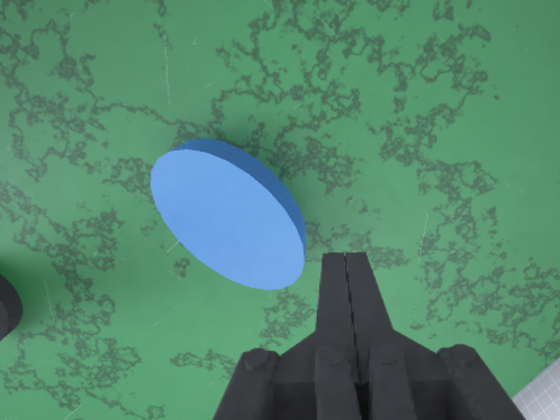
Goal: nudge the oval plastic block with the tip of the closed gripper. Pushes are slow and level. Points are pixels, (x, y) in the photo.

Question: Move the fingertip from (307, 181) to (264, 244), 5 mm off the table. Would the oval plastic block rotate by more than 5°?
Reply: Yes.
